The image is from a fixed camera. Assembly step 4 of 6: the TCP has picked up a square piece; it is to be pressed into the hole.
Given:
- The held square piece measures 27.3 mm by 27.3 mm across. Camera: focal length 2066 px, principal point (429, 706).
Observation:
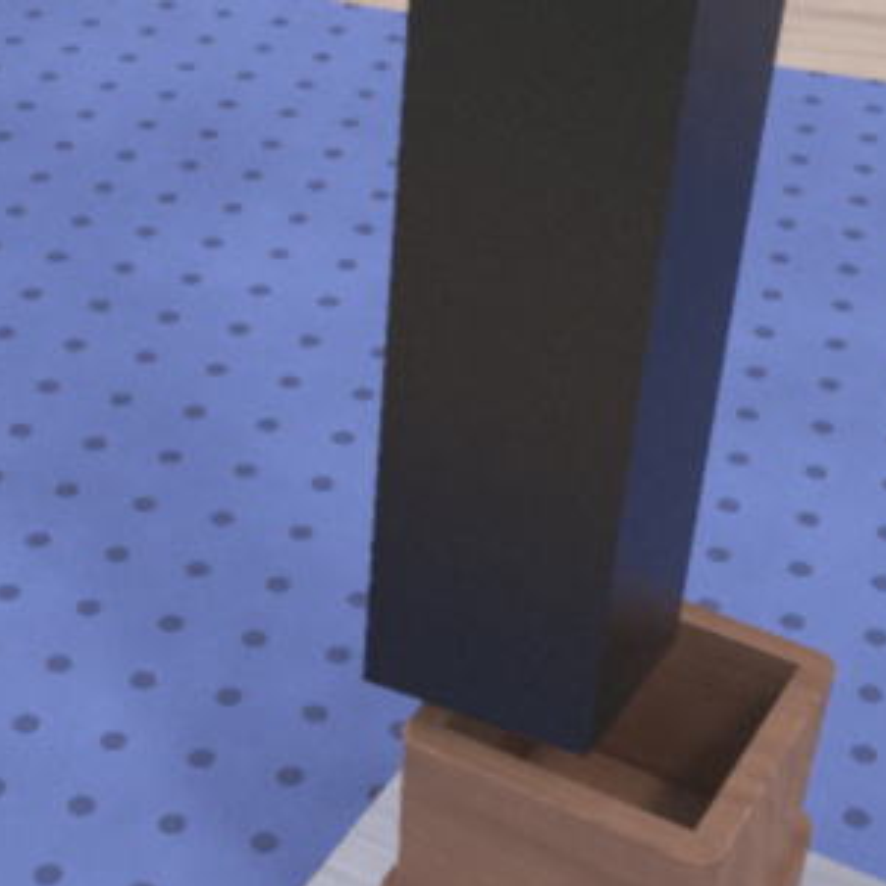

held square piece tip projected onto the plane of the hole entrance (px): (520, 682)
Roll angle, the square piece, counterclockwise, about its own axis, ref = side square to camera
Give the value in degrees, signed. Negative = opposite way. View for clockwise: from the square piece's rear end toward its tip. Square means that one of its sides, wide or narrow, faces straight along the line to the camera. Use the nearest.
-21
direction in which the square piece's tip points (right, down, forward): [-0.07, 0.81, 0.58]
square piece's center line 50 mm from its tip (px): (572, 253)
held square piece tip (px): (522, 662)
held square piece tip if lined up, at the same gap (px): (627, 675)
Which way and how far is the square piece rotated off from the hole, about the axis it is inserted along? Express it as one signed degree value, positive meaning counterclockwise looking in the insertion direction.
+2°
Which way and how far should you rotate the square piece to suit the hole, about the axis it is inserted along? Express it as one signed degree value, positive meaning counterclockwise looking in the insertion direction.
-2°
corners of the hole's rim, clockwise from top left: (563, 574), (800, 665), (694, 832), (442, 726)
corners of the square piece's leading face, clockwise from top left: (469, 578), (670, 643), (583, 757), (368, 682)
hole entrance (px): (624, 695)
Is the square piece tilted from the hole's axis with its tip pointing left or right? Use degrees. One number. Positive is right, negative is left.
-1
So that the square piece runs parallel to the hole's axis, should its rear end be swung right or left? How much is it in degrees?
left, 1°
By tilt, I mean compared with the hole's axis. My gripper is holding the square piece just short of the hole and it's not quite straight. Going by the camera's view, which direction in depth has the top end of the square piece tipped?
Away from the camera
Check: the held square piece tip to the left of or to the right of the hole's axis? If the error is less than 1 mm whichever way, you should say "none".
left
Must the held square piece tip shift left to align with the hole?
no
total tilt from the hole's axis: 9°
